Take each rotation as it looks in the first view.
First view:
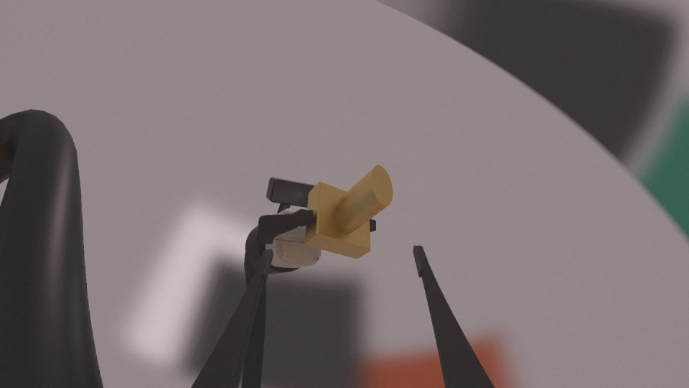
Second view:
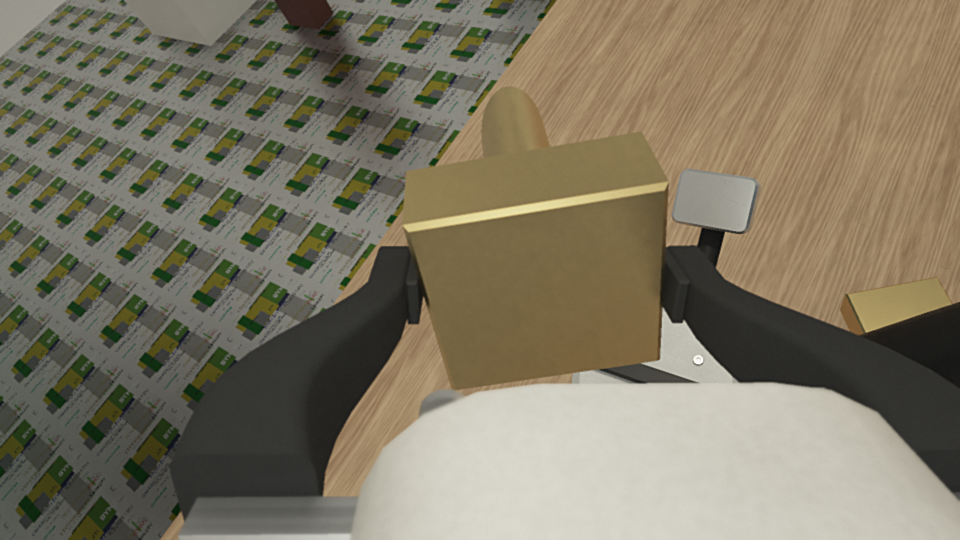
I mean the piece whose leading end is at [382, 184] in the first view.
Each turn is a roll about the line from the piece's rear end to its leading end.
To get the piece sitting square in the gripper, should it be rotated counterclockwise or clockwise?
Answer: Counterclockwise

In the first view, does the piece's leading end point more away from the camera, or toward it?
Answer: Toward
